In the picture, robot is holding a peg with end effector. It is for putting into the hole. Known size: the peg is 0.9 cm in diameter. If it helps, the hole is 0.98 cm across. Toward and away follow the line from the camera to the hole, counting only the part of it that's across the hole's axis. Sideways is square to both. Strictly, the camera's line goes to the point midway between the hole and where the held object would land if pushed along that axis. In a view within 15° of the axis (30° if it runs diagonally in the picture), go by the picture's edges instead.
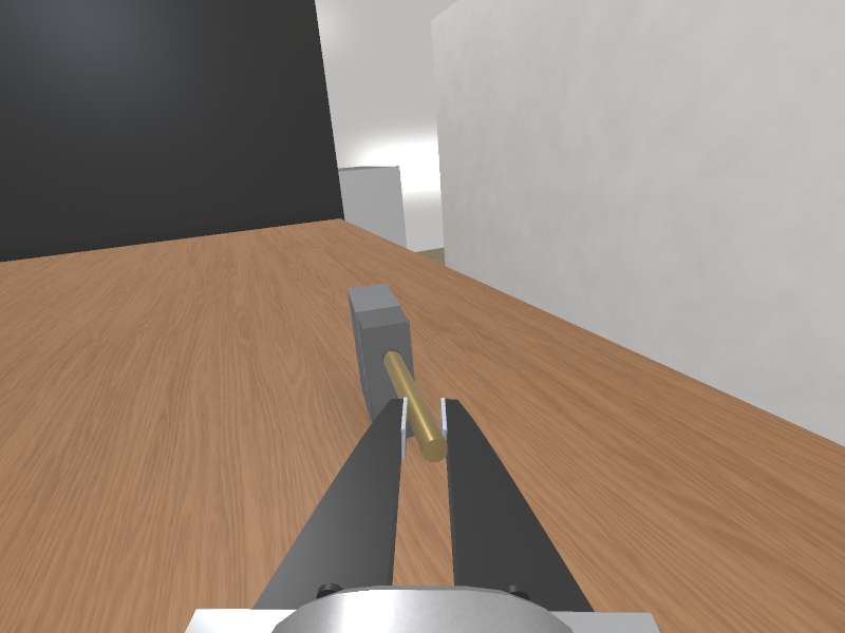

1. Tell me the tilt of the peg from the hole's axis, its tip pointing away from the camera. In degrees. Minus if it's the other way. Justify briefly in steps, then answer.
If it were straight, the peg would be seen about 27° from end-on
It's seen about 25° from end-on
Its back end leans 27 - 25 = 2° towards the camera, so its tip points away from the camera
Final answer: 2
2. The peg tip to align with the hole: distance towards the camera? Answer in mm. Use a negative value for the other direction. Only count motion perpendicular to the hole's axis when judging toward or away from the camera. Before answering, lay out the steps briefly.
Tip at [392, 359], hole at [391, 357]
Gap along the axis ≈ 11.8 mm
Pushed straight in, it lands at [388, 350]
Its miss has a component of 7.9 px towards the camera
Scale that way ≈ 1.7 px/mm
Offset = 7.9 / 1.7 = 4.6 mm
Final answer: -4.6
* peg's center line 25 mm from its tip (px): [402, 380]
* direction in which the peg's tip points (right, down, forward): [-0.24, -0.29, 0.93]
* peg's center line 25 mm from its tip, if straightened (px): [402, 382]
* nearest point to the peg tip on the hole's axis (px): [395, 366]
